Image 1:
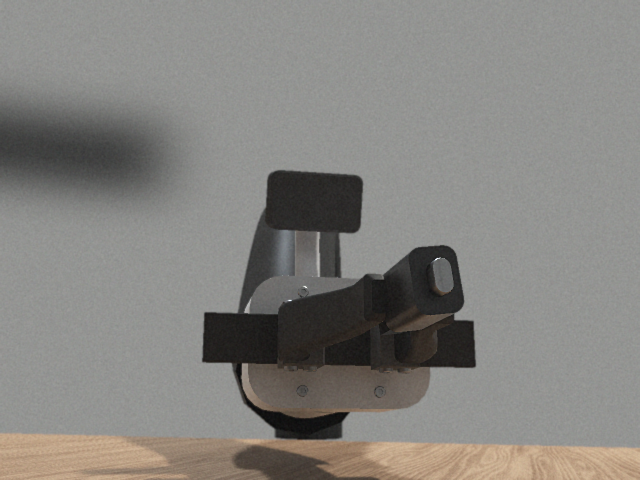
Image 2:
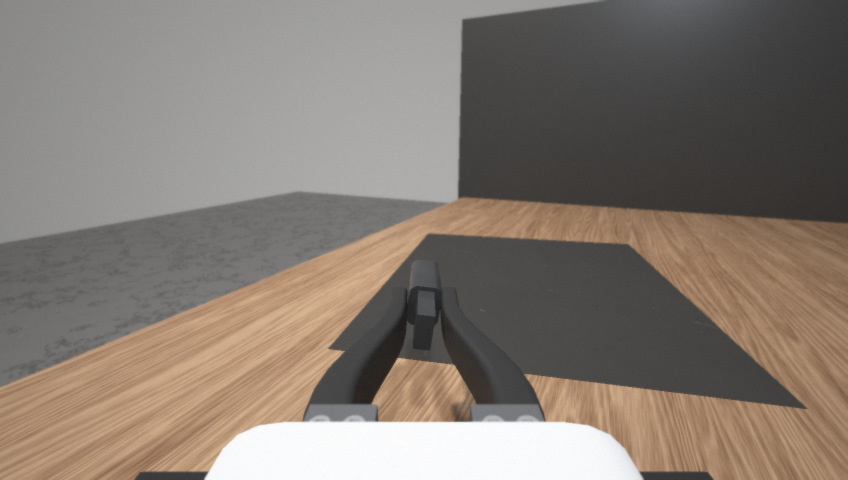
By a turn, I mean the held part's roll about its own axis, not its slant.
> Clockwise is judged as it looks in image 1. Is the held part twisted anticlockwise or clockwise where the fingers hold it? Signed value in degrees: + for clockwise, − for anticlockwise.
-7
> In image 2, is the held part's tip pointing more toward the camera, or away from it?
Away
